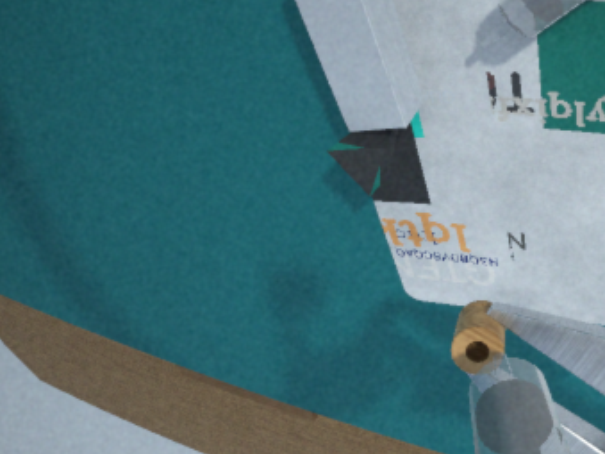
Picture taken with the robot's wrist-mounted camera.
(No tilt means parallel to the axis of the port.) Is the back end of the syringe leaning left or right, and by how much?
Right, 7°
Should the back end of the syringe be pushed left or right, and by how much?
Left, 7°
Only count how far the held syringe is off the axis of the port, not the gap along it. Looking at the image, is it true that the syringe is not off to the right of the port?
No
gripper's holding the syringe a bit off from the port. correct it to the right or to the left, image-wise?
to the left
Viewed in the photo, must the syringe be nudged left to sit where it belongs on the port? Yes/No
Yes
